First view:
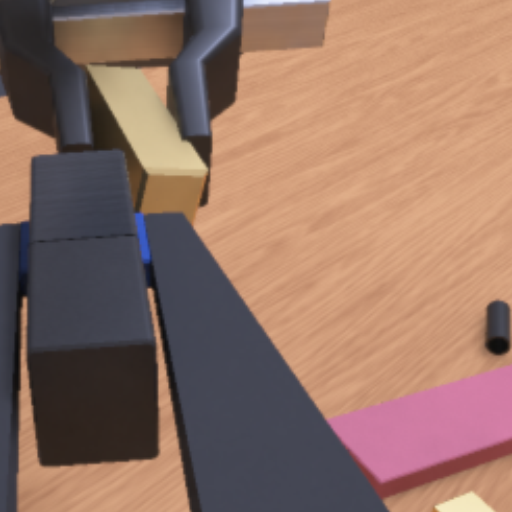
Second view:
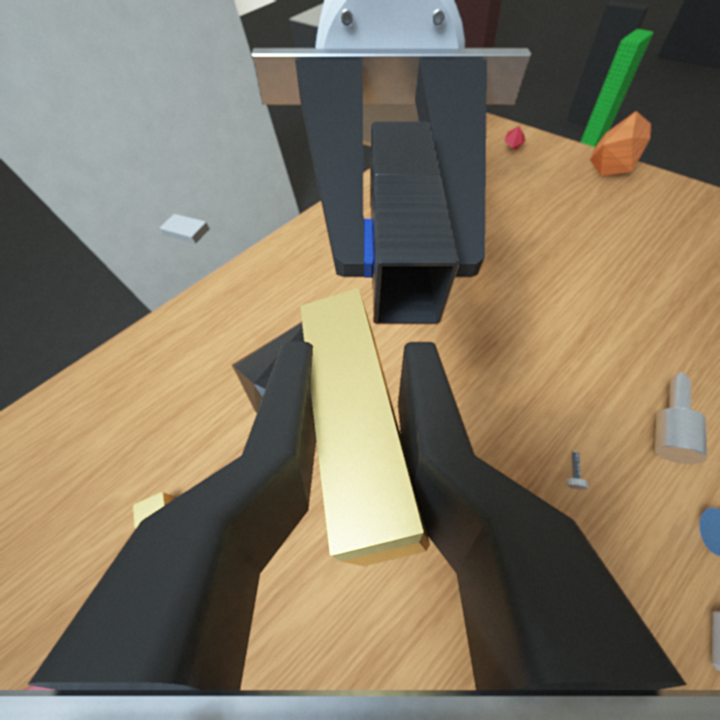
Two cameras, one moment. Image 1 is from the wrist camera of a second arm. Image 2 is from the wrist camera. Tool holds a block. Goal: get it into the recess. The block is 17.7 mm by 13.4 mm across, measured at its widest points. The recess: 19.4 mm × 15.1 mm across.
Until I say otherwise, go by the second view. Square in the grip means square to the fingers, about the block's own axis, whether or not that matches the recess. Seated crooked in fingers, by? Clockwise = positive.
-13°

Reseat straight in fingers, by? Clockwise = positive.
+13°

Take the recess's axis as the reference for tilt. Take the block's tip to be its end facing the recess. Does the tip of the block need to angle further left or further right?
Further right

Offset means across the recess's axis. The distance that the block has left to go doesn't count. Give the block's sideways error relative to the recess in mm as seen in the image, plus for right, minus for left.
-17.3 mm

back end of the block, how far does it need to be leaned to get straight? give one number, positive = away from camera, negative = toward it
+3°

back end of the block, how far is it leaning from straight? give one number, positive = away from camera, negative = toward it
-3°

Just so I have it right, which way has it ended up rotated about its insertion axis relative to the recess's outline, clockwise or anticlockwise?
Anticlockwise

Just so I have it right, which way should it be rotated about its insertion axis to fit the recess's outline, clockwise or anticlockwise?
Clockwise

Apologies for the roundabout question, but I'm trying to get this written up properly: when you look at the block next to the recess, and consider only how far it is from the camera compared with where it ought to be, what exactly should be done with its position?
Move it closer to the camera
